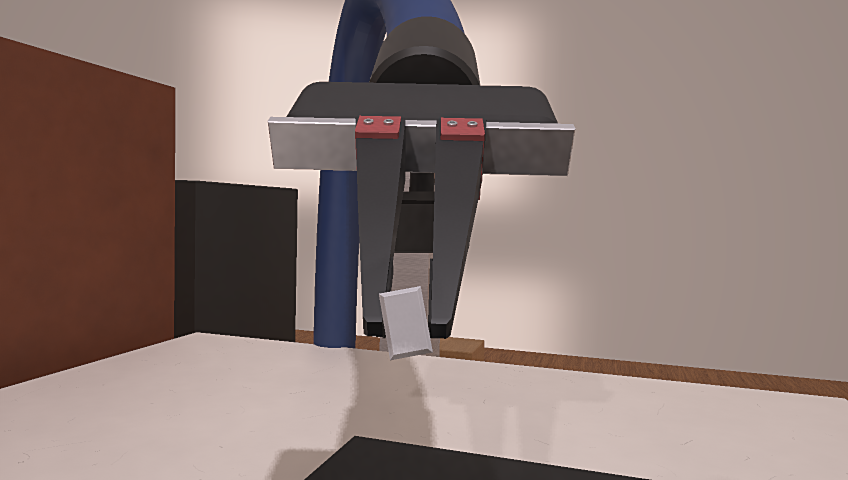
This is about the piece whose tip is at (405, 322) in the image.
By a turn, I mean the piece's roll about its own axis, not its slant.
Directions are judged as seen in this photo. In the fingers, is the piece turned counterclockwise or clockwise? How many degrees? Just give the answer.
counterclockwise, 12°
